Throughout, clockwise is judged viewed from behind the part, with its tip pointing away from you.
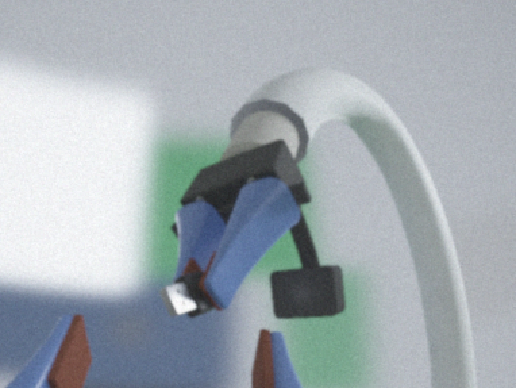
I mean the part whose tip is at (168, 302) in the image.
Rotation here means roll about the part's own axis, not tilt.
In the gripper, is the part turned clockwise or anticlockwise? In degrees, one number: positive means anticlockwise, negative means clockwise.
-16

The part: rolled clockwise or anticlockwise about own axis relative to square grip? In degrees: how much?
16° clockwise
